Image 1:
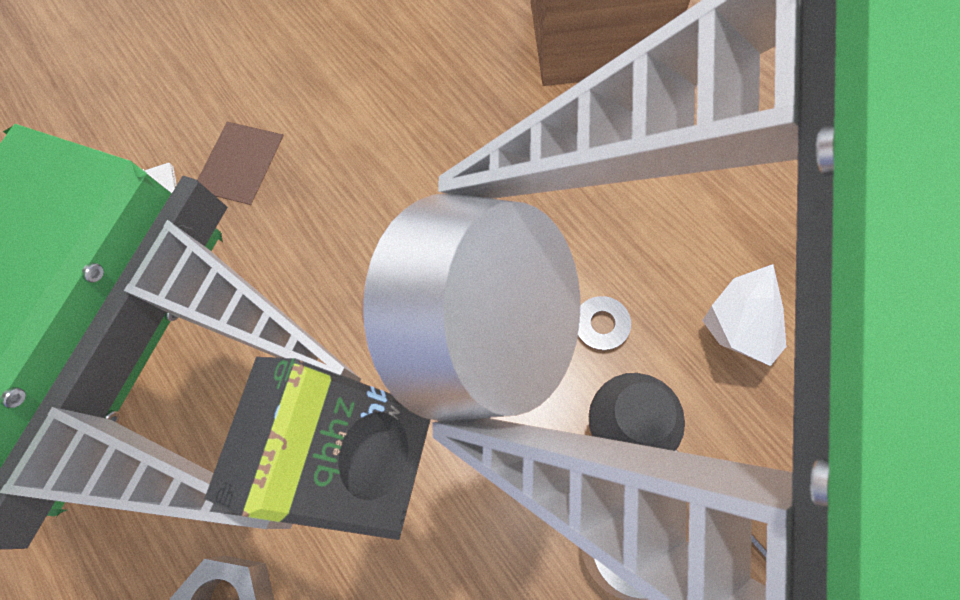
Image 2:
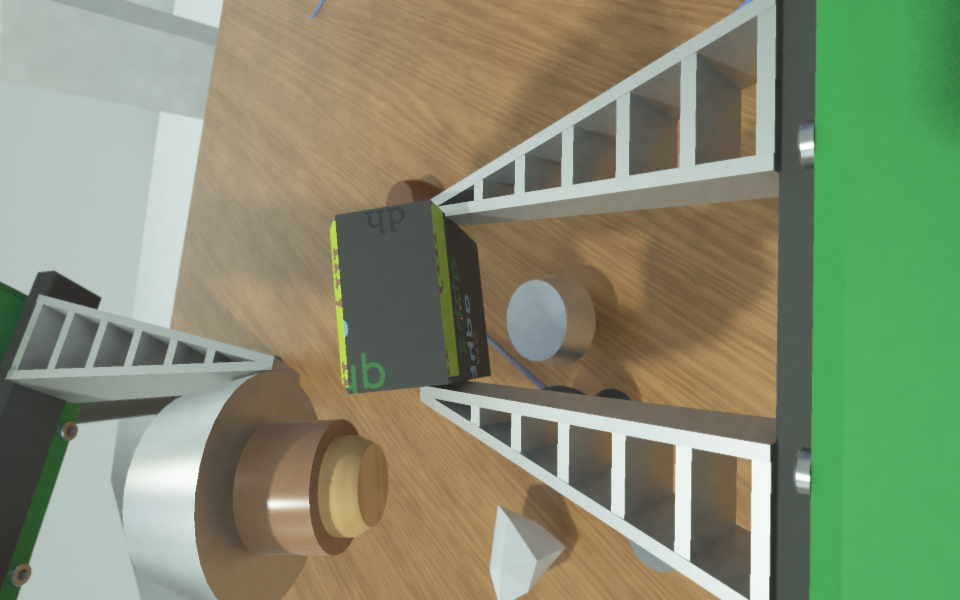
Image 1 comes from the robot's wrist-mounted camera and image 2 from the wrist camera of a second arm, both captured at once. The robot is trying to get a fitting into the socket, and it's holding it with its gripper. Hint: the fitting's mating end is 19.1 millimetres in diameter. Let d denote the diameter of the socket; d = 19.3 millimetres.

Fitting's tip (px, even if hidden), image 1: (389, 305)
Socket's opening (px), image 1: (375, 455)
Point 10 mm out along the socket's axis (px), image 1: (403, 461)
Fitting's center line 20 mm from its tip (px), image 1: (450, 307)
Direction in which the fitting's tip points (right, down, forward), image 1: [-0.73, -0.01, 0.68]
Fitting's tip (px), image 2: (373, 484)
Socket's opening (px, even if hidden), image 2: (382, 320)
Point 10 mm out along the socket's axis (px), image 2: (339, 325)
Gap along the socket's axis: 1.4 mm
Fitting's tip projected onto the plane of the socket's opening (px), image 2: (380, 484)
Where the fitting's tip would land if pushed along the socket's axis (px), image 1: (385, 305)
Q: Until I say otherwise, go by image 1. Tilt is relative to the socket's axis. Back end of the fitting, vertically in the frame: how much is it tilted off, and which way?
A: 3°, down
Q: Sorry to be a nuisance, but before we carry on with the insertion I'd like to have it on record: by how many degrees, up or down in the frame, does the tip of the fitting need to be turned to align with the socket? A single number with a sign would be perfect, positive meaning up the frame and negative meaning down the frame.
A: -3°
